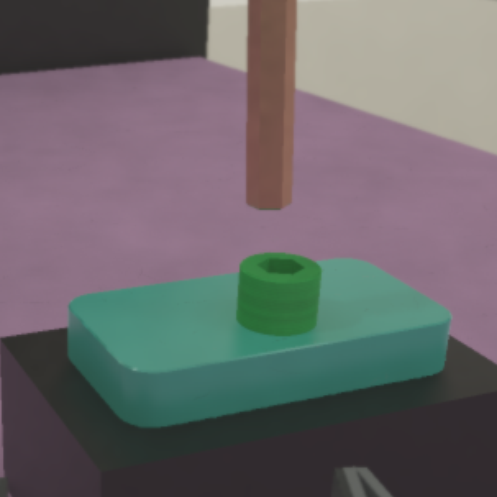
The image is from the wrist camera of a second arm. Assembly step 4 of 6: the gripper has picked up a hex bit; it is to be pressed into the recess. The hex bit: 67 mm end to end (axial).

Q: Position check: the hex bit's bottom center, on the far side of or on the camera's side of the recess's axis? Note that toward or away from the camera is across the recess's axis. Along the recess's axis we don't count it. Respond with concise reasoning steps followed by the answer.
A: Bottom at (268, 205), recess at (280, 266)
Gap along the axis ≈ 14.0 mm
Pushed straight in, it lands at (263, 267)
Its miss has a component of 3.0 px towards the camera
Scale that way ≈ 1.65 px/mm
Offset = 3.0 / 1.65 = 1.8 mm
So: Camera's side
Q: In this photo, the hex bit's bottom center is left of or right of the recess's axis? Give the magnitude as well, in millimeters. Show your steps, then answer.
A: Bottom at (268, 205), recess at (280, 266)
Gap along the axis ≈ 14.0 mm
Pushed straight in, it lands at (263, 267)
Its miss has a component of 16.6 px left
Scale that way ≈ 4.68 px/mm
Offset = 16.6 / 4.68 = 3.5 mm
So: Left, 3.5 mm
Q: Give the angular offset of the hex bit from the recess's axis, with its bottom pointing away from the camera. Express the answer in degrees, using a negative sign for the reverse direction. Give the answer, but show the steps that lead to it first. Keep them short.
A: If it were straight, the hex bit would be seen about 72° from end-on
It's seen about 74° from end-on
Its back end leans 74 - 72 = 2° away from the camera, so its bottom points towards the camera
So: -2
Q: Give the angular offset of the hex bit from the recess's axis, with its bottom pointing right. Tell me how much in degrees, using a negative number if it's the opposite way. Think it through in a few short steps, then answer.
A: Bottom at (268, 205)
30 mm back along its center line: (271, 58)
If it were straight, that would be at (279, 59)
The difference has a component of 8.6 px left
At about 5.08 px/mm, that's 8.6 / 5.08 = 1.7 mm
Its back end leans asin(1.7 / 30) = 3° that way, so its bottom points right
So: 3
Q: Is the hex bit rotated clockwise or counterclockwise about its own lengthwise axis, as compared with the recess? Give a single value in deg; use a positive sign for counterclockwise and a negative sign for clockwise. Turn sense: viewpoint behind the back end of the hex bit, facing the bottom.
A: 4
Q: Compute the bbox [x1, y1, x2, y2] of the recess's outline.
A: [258, 258, 303, 274]
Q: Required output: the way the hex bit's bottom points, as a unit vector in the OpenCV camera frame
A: [0.03, 0.92, 0.40]
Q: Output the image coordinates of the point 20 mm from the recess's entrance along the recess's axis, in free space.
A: (288, 175)
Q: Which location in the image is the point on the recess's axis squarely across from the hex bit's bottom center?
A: (285, 203)
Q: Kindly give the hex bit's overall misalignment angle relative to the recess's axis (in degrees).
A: 4°
